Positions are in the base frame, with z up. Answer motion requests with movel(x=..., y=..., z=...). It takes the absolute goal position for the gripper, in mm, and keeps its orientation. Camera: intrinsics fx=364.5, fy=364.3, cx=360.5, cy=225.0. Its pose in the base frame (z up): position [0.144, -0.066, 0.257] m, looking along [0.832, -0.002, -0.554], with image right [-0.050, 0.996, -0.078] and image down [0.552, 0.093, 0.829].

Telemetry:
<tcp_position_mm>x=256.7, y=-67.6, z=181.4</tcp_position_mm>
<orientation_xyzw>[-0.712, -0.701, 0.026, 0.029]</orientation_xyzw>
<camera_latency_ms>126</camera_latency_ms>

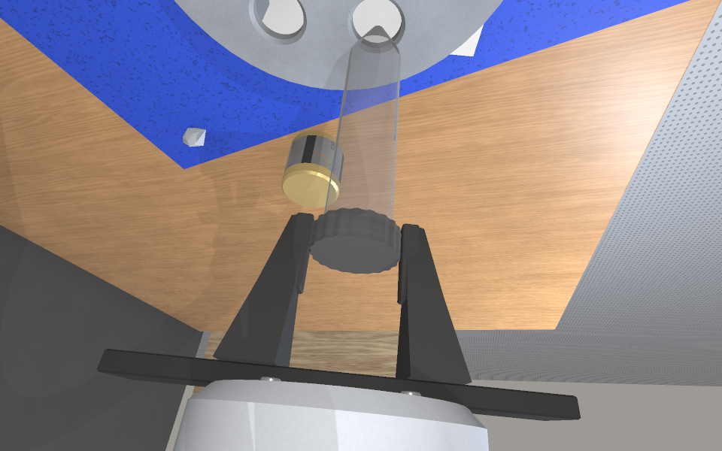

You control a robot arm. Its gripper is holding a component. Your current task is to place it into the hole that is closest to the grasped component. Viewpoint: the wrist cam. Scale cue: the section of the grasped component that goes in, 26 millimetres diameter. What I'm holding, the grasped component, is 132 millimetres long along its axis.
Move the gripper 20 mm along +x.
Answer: movel(x=276.7, y=-67.6, z=181.4)
